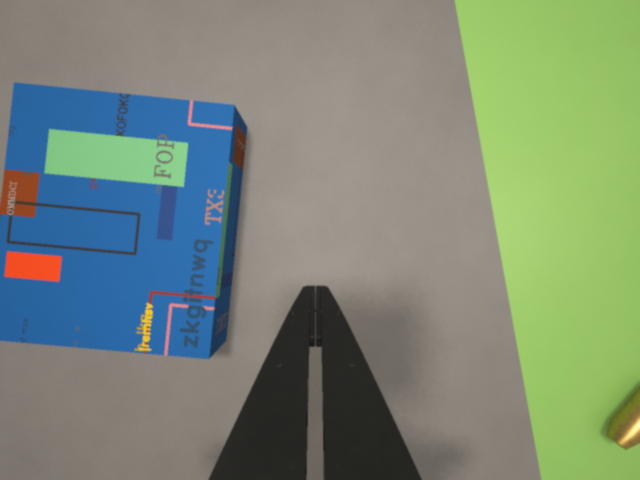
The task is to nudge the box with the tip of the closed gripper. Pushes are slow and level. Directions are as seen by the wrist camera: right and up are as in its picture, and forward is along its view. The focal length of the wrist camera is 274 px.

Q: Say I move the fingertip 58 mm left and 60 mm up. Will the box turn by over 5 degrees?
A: Yes
